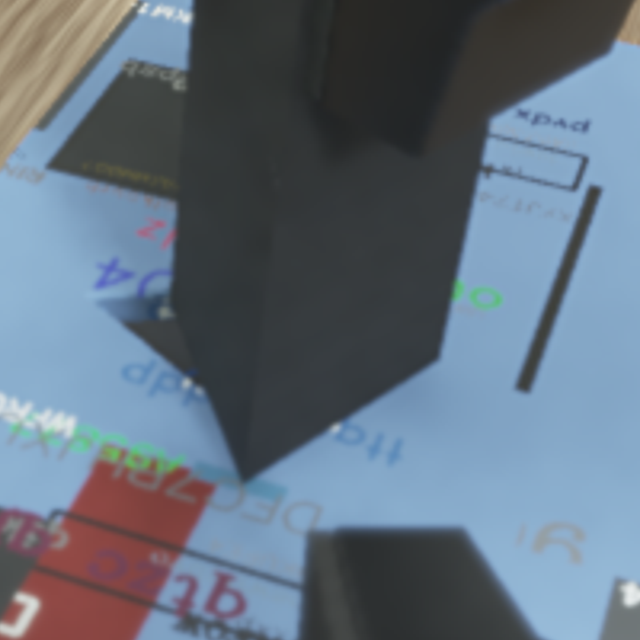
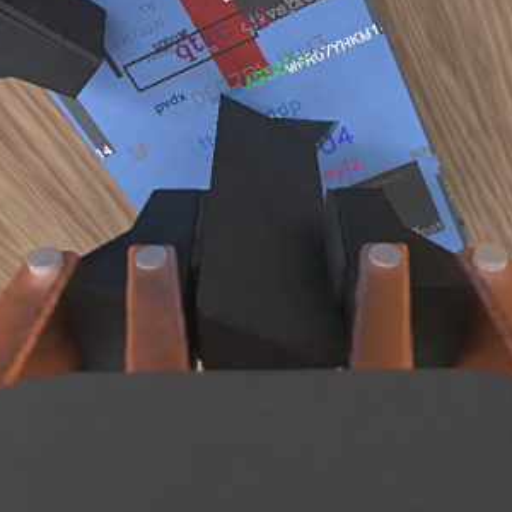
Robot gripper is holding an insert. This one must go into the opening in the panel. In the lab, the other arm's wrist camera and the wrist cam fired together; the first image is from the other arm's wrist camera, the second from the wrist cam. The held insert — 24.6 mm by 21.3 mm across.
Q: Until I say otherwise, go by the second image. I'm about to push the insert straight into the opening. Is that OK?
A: Not yet. Roll the insert 26 deg anticlockwise, as seen from its tail end. Shift the insert 7 mm to the right and 2 mm away from the viewer. Then slide it straight in.
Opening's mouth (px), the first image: [240, 336]
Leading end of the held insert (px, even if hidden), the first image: [282, 385]
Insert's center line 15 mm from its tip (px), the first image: [302, 242]
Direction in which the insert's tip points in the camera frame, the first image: [-0.02, 0.73, 0.69]
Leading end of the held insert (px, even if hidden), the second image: [253, 139]
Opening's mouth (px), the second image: [284, 146]
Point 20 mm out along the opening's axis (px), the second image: [287, 195]
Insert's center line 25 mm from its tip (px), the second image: [253, 202]
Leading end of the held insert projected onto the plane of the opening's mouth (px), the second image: [253, 138]
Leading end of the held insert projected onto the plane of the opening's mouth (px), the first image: [282, 386]
